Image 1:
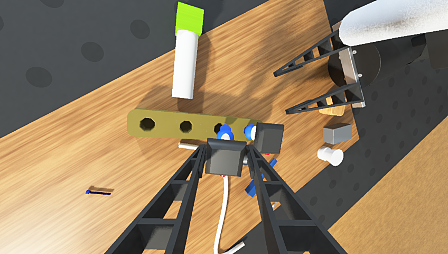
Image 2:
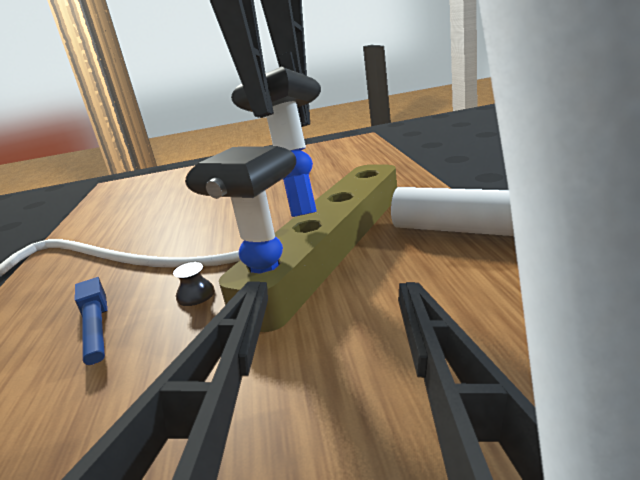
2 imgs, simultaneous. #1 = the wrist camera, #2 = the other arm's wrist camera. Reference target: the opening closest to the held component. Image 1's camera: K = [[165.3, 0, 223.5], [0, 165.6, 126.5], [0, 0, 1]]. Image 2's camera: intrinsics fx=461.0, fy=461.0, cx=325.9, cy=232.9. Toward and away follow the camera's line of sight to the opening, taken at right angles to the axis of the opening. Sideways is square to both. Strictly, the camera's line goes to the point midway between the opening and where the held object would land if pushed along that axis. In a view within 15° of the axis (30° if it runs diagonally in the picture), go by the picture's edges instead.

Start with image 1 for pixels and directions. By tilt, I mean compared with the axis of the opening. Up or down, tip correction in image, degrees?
Down 21°
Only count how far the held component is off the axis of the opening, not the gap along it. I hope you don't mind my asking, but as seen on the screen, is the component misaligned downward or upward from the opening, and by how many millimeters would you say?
Upward, 4 mm
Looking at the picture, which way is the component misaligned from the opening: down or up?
Up
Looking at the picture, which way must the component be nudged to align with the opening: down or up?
Down
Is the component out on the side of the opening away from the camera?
Yes
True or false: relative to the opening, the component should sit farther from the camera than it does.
False
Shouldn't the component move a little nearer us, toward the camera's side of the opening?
Yes
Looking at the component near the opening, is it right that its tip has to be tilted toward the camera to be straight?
Yes
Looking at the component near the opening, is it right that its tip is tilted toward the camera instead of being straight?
No
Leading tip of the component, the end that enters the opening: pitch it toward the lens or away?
Toward the lens
